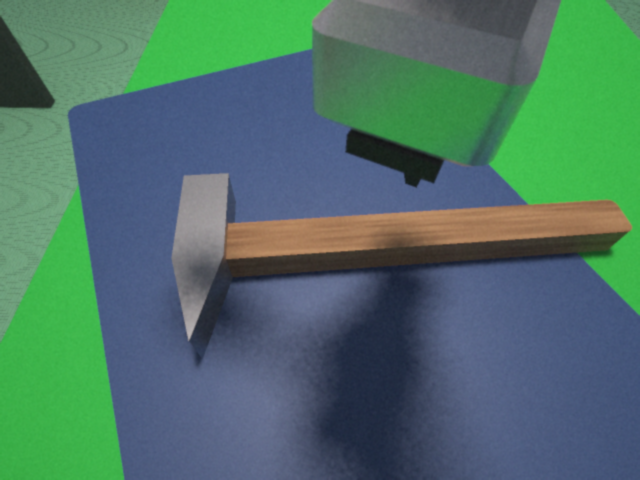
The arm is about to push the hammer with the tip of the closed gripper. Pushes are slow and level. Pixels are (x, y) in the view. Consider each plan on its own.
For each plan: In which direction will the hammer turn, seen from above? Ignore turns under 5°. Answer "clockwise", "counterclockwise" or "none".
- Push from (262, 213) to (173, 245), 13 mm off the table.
counterclockwise
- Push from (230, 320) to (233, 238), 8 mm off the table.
none
